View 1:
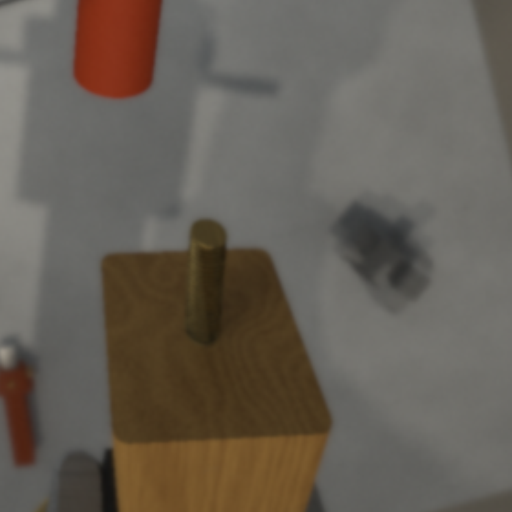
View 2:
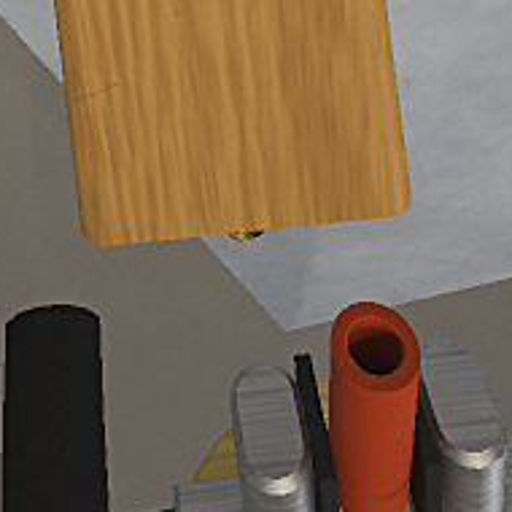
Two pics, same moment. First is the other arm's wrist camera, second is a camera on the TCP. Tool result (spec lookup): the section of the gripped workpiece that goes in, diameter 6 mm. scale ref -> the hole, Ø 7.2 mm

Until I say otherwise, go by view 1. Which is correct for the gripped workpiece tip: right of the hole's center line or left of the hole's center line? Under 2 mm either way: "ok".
Right

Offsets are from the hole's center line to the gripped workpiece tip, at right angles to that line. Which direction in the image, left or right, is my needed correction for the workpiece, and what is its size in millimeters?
Left, 17.1 mm

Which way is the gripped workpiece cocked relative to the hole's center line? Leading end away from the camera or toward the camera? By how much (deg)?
Away, 1°

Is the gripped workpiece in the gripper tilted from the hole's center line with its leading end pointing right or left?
Left

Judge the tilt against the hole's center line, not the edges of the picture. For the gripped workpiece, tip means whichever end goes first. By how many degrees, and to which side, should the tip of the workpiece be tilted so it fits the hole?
4° to the right
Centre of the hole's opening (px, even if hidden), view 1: (113, 73)
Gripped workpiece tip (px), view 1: (208, 231)
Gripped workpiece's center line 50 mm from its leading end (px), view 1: (194, 449)
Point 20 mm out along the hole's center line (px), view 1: (102, 184)
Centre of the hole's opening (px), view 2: (374, 345)
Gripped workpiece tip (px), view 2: (245, 219)
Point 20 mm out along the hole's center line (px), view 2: (380, 240)
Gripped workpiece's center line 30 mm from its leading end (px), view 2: (221, 31)
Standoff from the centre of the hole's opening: 27.2 mm
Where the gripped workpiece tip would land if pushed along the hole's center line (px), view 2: (248, 365)
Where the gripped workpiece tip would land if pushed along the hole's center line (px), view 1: (233, 85)

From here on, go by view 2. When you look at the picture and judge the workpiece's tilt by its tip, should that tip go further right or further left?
The tip should go further left.

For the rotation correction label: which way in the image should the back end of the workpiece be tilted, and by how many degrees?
Right, 4°

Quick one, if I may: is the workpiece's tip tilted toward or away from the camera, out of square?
Away
